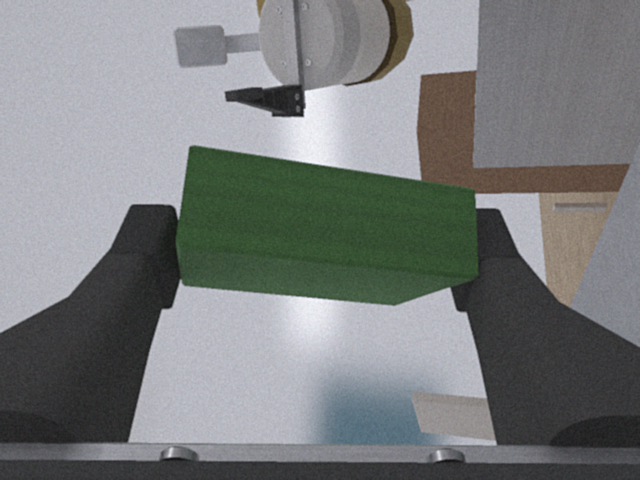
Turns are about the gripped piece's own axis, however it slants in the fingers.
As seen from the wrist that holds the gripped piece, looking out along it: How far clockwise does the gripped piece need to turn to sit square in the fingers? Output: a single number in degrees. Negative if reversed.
-13

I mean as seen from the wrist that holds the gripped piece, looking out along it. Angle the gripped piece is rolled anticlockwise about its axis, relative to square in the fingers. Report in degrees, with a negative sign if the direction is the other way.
-13

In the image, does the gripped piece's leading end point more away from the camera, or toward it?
Away
